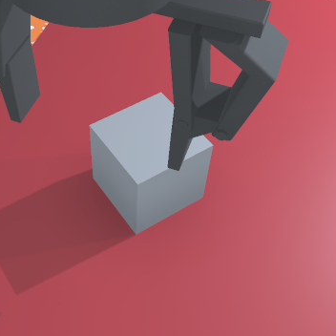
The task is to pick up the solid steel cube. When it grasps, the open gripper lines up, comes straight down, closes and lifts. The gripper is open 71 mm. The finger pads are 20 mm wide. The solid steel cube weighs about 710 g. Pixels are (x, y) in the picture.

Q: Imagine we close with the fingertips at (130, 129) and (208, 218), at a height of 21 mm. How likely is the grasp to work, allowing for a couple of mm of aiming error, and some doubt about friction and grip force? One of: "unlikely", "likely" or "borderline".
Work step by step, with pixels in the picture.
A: Way in: clear.
The fingers overlap it by 24 mm from their tips.
Width at the pads: 44 mm
Once gripped, the pads press on it head-on.
Weight: about 710 g
Center of mass: (148, 162), 6 mm horizontally from the middle of where it's gripped
The pads can hold that.
Answer: likely
